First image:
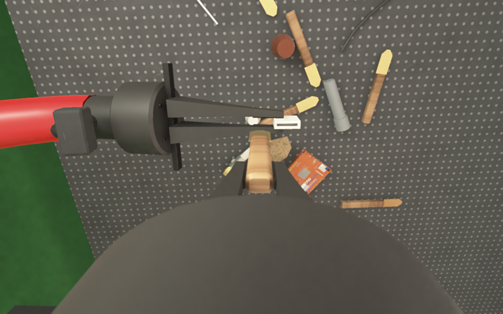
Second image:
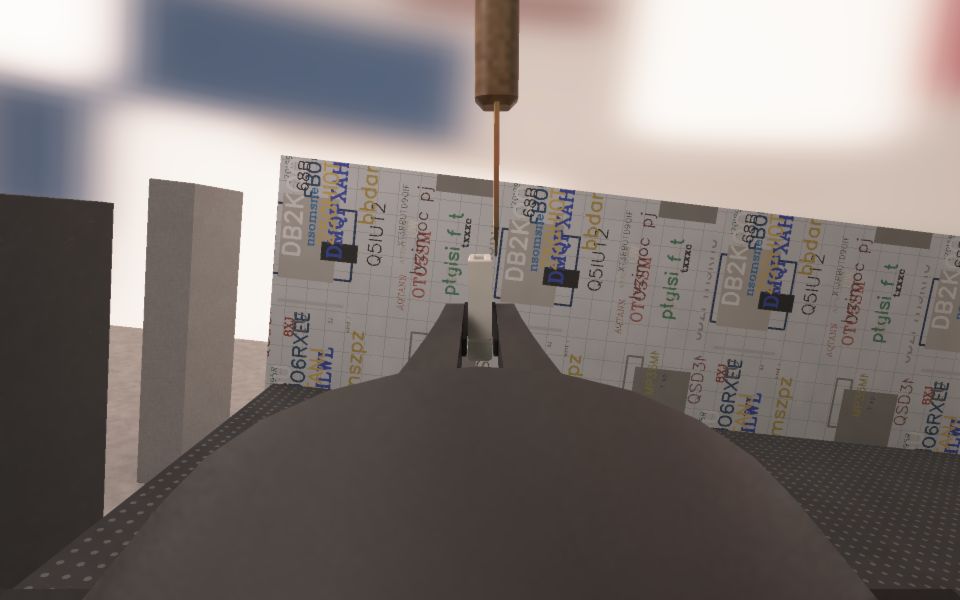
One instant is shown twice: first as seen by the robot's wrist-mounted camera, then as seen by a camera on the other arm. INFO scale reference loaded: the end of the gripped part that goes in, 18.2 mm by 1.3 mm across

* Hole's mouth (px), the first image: x=287, y=125
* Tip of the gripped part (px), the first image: x=260, y=130
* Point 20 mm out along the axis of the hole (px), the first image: x=289, y=129
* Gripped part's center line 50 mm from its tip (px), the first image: x=259, y=145
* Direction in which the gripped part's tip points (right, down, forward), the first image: [0.03, -0.31, 0.95]
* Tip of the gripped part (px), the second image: x=495, y=255
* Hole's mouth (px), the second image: x=480, y=256
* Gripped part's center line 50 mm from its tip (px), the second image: x=496, y=61
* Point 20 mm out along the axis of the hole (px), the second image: x=480, y=193
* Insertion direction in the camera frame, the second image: [0.00, 0.99, 0.16]
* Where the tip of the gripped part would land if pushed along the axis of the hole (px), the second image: x=495, y=264
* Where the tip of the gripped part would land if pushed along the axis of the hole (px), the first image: x=259, y=129
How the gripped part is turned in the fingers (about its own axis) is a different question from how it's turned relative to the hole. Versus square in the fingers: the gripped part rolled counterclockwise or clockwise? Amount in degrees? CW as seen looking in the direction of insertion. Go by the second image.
0 degrees
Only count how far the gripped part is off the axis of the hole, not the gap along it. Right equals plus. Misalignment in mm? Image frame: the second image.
5 mm
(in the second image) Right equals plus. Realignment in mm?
-5 mm
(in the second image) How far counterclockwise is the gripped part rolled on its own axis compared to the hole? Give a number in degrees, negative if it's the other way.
-1
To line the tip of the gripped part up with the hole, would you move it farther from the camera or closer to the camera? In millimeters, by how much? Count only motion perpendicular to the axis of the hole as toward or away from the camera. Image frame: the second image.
Farther, 25 mm
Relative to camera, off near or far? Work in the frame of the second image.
Near
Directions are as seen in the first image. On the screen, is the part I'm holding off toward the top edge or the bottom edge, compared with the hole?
bottom
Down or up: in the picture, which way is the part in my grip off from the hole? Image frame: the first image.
down
